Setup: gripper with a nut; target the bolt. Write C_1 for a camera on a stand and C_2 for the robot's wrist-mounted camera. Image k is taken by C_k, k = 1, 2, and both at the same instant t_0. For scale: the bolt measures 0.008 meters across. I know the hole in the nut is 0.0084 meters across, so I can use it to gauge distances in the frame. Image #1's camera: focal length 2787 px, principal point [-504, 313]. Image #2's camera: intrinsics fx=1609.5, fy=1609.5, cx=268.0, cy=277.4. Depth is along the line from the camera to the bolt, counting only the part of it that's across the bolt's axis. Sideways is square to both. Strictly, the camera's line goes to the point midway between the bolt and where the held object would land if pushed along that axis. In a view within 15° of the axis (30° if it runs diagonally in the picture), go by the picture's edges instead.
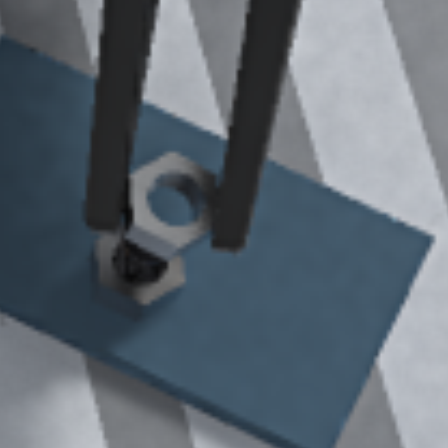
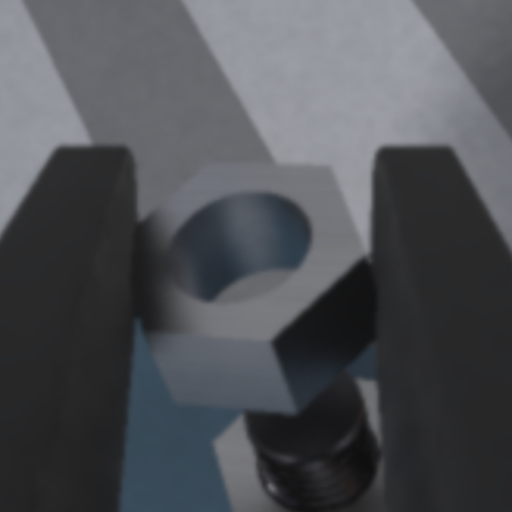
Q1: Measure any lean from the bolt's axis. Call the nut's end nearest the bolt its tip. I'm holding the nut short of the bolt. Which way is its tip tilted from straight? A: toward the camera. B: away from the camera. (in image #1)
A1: B

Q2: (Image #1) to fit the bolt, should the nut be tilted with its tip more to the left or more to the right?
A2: right

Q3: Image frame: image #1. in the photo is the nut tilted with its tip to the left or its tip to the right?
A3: left

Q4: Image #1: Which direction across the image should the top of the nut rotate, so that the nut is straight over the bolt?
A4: Left

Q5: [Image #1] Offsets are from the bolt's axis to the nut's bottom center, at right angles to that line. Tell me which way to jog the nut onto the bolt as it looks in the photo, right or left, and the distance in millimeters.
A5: Left, 1 millimeter
